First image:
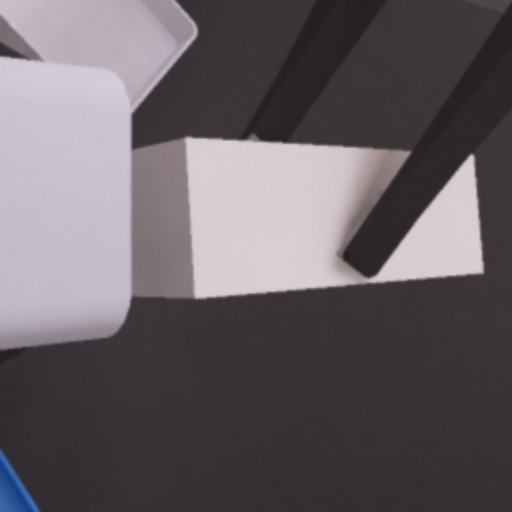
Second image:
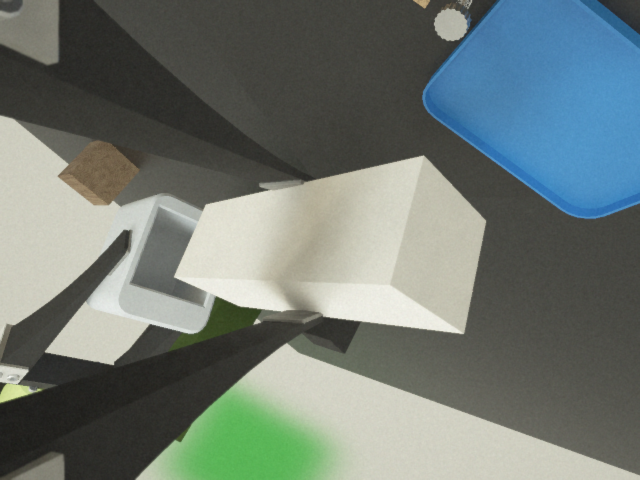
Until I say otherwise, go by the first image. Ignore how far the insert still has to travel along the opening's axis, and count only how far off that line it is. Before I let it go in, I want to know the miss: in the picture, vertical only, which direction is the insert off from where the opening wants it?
Down
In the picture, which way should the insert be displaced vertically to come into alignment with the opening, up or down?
Up
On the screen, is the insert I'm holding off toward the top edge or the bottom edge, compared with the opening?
bottom
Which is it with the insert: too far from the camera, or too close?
Too far from the camera, 1.8 mm.
